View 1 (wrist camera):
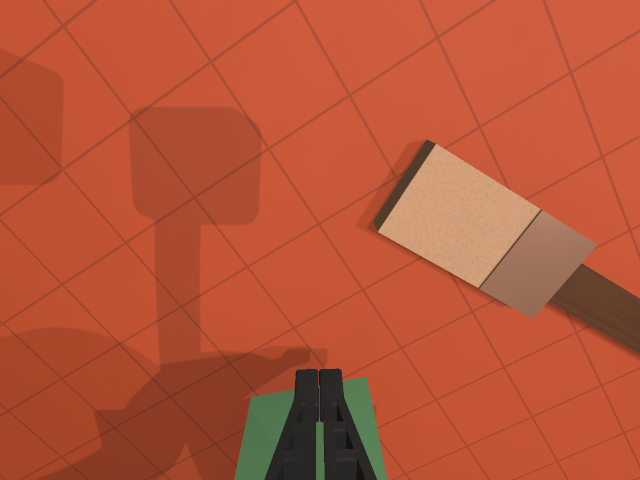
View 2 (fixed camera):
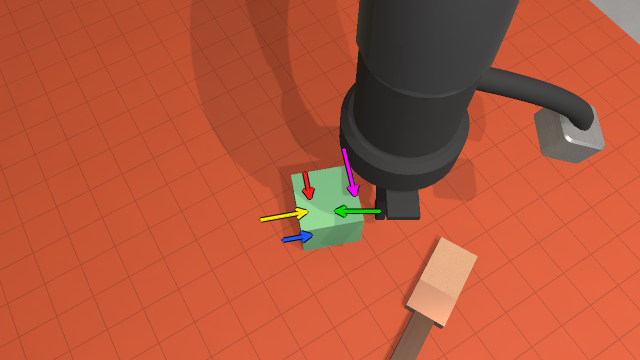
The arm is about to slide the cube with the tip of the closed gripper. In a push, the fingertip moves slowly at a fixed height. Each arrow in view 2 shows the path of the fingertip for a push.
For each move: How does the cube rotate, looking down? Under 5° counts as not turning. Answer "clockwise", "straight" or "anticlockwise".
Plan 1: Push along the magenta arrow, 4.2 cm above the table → clockwise
